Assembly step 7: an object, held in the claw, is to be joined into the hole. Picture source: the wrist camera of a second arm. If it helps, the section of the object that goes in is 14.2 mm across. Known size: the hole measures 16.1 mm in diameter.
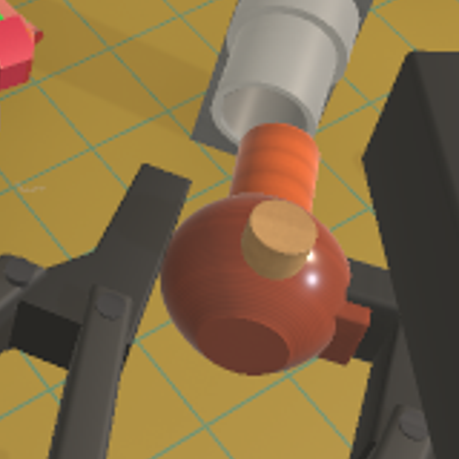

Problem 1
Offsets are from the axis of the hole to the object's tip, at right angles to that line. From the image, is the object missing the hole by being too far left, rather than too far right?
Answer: No
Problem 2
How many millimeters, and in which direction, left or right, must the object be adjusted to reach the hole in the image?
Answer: 4.5 mm, left
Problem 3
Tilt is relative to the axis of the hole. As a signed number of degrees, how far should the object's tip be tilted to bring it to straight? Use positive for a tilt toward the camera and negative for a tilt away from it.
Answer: +3°
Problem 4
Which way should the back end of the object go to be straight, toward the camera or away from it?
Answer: Away from the camera, by 3°.
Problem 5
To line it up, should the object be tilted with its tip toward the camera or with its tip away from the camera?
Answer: Tilt it 3° with its tip toward the camera.
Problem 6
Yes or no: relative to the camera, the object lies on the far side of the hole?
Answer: No
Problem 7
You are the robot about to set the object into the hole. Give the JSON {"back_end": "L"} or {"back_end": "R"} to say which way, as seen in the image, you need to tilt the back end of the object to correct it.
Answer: {"back_end": "L"}
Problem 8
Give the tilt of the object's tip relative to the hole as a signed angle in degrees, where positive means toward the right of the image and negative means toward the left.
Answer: -5°
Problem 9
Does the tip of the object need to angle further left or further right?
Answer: Further right
